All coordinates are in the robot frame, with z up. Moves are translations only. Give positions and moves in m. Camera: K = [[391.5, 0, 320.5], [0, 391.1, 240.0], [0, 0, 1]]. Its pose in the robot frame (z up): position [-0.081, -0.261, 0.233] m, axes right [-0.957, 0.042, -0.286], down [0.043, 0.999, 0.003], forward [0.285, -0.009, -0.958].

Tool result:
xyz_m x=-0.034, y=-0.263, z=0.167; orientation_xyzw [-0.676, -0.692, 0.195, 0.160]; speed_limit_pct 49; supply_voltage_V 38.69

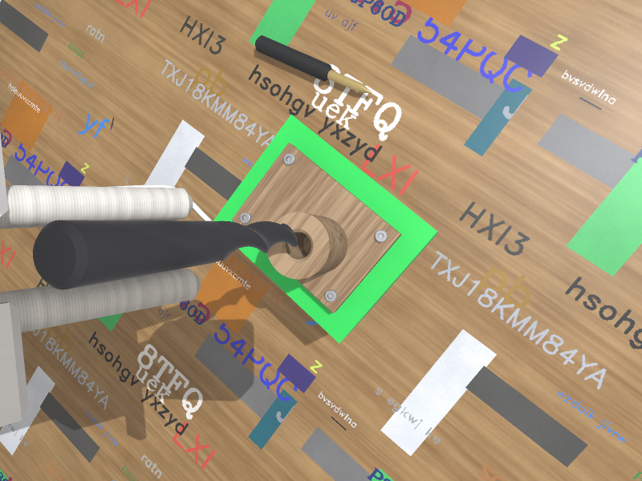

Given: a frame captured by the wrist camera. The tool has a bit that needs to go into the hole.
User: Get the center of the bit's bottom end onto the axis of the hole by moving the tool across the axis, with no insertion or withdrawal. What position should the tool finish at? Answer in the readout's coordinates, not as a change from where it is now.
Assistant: x=-0.034, y=-0.259, z=0.167
